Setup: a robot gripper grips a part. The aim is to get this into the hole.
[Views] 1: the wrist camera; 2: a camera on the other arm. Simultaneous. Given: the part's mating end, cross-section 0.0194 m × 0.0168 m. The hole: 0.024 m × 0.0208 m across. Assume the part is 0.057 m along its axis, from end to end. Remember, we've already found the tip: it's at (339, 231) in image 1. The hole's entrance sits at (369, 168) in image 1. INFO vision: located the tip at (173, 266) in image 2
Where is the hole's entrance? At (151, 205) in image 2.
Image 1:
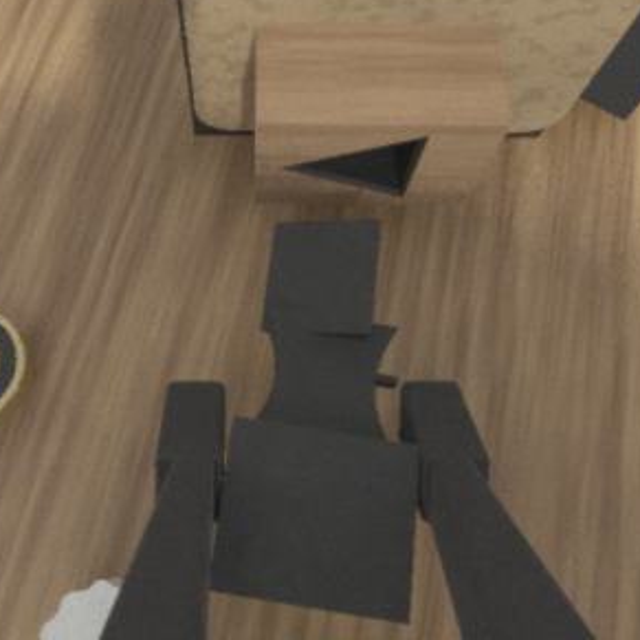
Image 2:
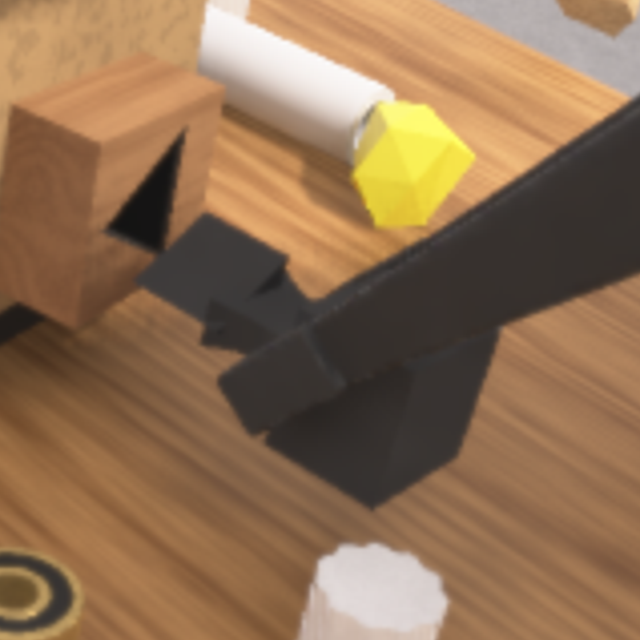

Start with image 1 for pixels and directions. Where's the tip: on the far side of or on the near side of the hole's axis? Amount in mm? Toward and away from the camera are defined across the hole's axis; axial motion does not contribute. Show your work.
Image 1: tip at (339, 231), hole at (369, 168)
Image 2: tip at (173, 266), hole at (151, 205)
Let g be the gap along the axis, d the offset away from image 1's camera, and s the offset to the right in image 1
s ≈ -5.6 mm
In image 1 it looks 10.4 mm out along the axis: 0.92 g + 0.38 d + 0.01 s = 10.4
In image 2 it looks 8.0 mm across the axis (down is positive): 0.81 d - 0.59 s = 8.0
Solving: g = 9.0 mm, d = 5.8 mm
Answer: 5.8 mm to the far side
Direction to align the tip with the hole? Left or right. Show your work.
Tip at (339, 231), hole at (369, 168)
Gap along the axis ≈ 8.9 mm
Pushed straight in, it lands at (337, 182)
Its miss has a component of 32.3 px left
Scale that way ≈ 5.8 px/mm
Offset = 32.3 / 5.8 = 5.6 mm
Answer: right
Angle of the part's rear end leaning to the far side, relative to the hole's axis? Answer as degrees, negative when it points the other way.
-1
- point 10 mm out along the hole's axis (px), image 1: (372, 225)
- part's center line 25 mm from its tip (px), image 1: (323, 379)
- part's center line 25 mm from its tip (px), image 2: (285, 330)
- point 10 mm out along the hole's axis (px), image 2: (199, 227)
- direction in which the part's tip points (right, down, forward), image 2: [-0.78, -0.49, 0.39]
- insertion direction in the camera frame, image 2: [-0.85, -0.43, 0.29]
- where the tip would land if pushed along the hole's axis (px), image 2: (131, 246)
